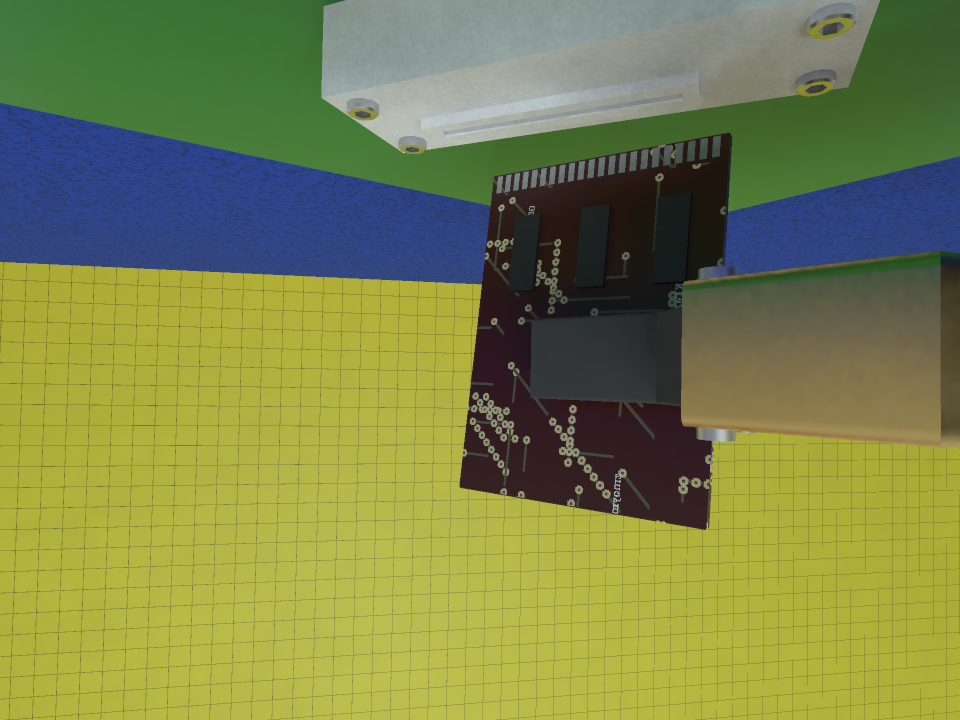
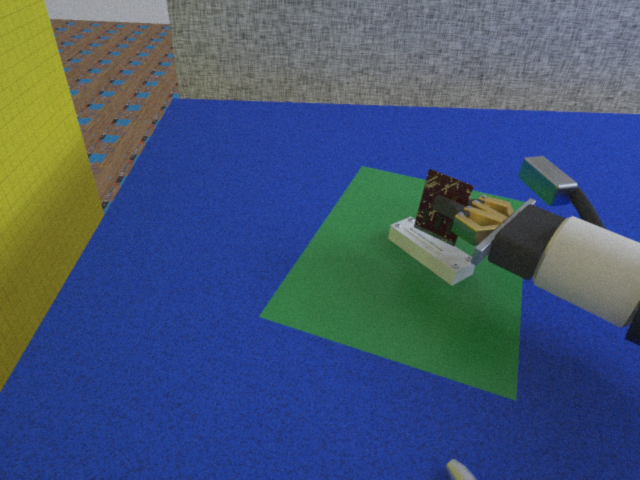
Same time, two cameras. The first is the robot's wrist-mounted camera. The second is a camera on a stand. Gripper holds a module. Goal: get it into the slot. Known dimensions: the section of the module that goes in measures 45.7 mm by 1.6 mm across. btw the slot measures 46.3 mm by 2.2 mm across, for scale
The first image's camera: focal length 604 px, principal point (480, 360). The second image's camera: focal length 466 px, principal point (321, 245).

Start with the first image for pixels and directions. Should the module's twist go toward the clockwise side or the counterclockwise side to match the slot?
clockwise

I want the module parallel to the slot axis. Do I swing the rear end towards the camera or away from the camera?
Away

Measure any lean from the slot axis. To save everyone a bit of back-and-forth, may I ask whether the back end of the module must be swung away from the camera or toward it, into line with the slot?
Away

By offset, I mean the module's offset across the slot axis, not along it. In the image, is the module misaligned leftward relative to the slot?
No

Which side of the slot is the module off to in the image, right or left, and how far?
Right, 8.7 mm

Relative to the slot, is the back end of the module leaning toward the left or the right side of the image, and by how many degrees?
Toward the left side, 4 degrees

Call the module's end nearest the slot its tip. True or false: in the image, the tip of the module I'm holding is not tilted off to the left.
True

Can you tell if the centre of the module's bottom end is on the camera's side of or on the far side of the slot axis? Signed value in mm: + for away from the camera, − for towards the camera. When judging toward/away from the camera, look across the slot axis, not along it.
-1.8

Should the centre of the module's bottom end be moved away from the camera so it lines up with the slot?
Yes

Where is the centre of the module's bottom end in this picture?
(599, 158)

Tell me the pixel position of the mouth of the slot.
(553, 117)

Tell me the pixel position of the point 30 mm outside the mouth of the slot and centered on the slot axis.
(550, 274)

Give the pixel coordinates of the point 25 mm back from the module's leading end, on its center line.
(588, 290)

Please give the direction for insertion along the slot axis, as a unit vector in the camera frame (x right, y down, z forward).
[0.02, -1.00, 0.03]

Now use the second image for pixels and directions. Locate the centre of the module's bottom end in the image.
(433, 236)

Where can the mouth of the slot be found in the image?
(425, 239)

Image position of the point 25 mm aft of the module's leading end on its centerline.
(440, 213)

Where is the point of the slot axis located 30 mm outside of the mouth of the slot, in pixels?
(431, 214)

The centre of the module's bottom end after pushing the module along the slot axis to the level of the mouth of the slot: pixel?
(431, 243)

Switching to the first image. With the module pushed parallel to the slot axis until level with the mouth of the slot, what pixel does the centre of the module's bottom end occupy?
(600, 110)

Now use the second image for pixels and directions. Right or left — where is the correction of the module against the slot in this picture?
Left

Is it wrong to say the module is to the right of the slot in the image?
No
